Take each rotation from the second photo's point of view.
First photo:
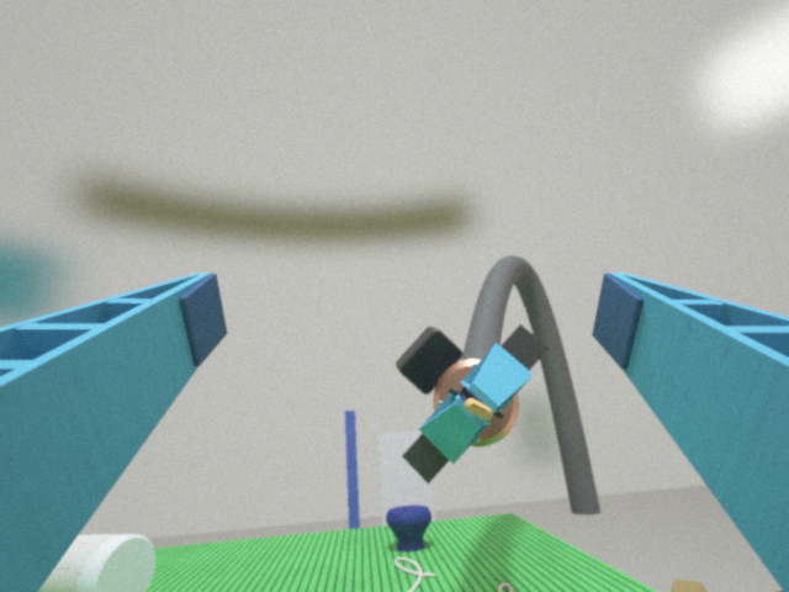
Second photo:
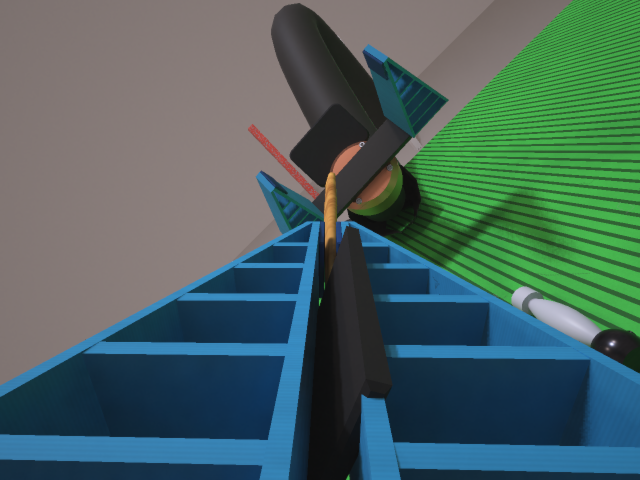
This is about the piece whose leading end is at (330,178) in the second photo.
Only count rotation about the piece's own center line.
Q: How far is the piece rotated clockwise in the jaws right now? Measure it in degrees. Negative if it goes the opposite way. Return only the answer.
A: +17
